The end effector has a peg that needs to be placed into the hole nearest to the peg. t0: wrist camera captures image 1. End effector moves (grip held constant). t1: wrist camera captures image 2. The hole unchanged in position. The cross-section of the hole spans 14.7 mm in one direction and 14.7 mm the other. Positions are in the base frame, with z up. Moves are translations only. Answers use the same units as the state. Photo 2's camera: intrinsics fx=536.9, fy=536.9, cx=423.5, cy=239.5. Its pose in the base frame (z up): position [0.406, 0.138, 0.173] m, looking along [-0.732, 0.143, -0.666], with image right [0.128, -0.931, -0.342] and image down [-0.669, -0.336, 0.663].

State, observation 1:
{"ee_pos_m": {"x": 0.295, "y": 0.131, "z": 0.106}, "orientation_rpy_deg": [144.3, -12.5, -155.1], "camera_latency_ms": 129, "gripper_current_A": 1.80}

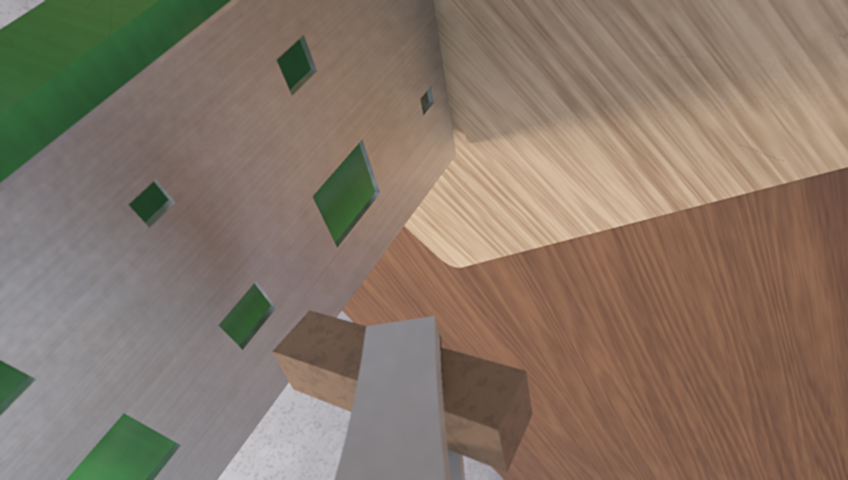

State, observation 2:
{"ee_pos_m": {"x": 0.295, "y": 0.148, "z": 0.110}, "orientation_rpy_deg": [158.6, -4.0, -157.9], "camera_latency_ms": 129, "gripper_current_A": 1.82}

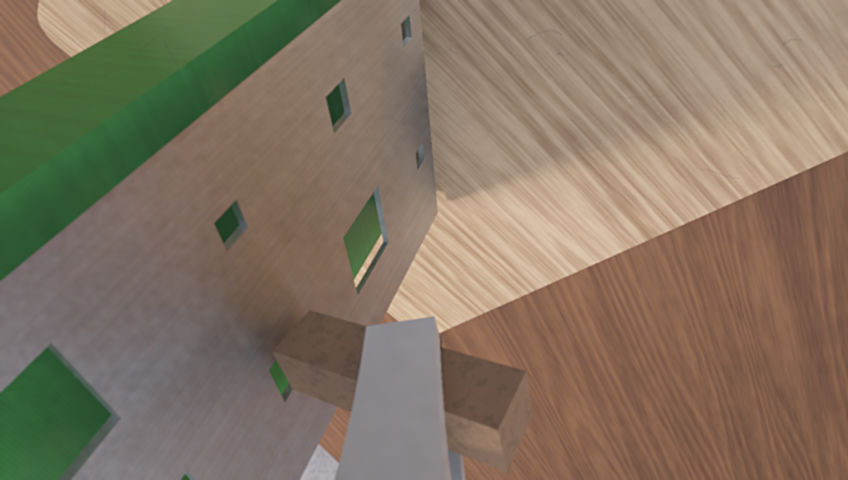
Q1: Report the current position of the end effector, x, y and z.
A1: {"x": 0.295, "y": 0.148, "z": 0.110}
